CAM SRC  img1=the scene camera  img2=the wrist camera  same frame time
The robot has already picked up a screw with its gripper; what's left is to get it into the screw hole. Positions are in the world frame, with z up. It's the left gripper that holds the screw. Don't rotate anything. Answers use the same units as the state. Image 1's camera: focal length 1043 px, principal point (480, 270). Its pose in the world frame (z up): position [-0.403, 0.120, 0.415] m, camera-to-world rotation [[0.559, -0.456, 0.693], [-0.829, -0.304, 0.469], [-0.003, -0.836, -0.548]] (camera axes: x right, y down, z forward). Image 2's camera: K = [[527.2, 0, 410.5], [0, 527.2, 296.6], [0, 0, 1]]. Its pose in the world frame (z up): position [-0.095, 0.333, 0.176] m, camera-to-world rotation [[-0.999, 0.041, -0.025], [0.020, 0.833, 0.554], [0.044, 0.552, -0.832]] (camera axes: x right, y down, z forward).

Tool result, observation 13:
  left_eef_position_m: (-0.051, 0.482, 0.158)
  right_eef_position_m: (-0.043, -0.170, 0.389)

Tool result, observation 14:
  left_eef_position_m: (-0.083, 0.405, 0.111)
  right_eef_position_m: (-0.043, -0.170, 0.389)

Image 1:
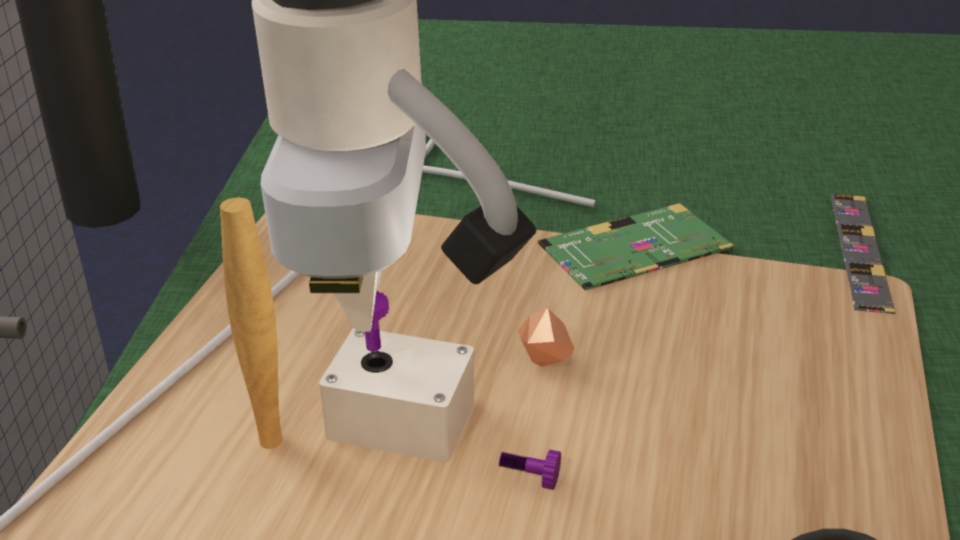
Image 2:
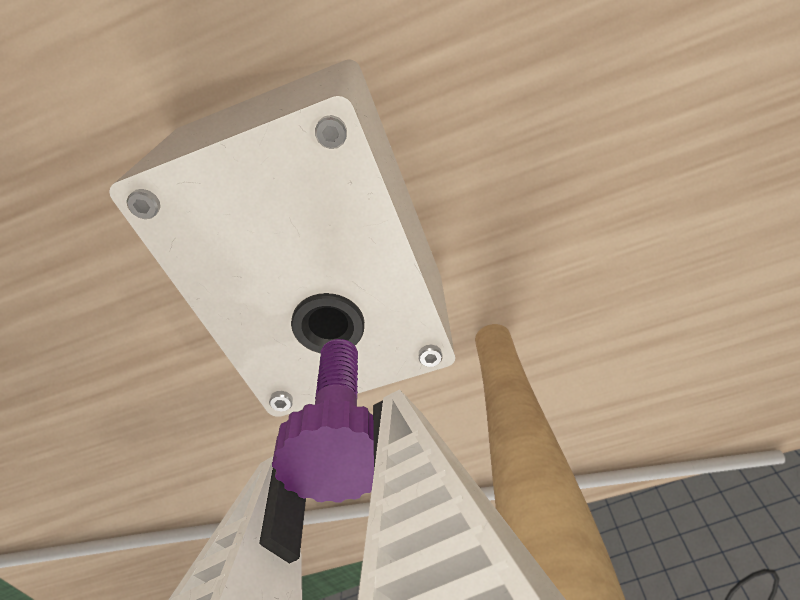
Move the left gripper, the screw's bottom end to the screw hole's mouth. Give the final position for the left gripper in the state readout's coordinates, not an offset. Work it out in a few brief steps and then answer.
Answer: Now at (-0.083, 0.405, 0.111)
Move by (0.004, 0.002, -0.012)
x: -0.083 + 0.004 = -0.079
y: 0.405 + 0.002 = 0.407
z: 0.111 - 0.012 = 0.099
Answer: (-0.079, 0.407, 0.099)
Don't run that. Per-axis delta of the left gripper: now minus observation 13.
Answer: (-0.032, -0.077, -0.047)
